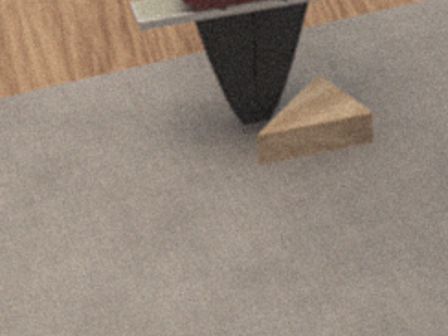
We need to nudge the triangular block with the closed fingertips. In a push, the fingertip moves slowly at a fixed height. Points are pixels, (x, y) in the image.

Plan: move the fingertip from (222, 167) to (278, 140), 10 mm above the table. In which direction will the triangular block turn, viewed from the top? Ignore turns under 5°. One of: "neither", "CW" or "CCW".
neither
